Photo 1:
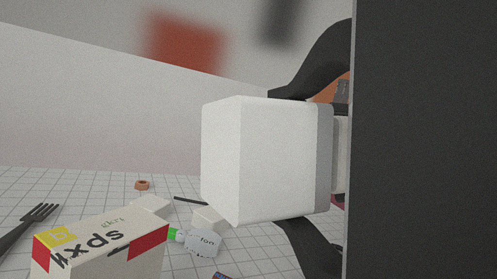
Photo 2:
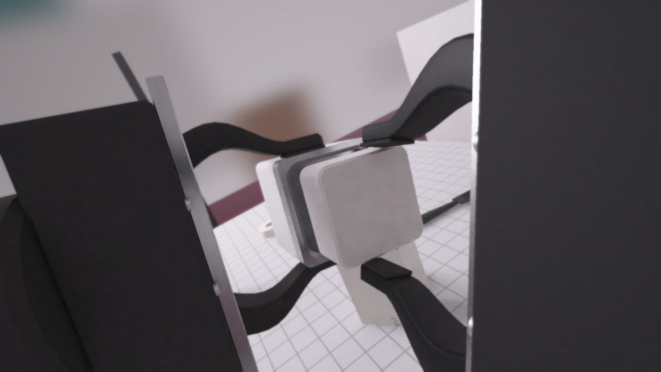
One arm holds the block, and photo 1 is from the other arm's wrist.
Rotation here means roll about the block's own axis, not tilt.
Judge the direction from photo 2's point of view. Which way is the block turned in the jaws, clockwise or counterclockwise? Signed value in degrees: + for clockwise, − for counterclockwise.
-16
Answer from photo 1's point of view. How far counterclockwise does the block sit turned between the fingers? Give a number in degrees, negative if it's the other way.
-16
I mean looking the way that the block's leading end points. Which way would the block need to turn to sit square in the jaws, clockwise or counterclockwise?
Clockwise
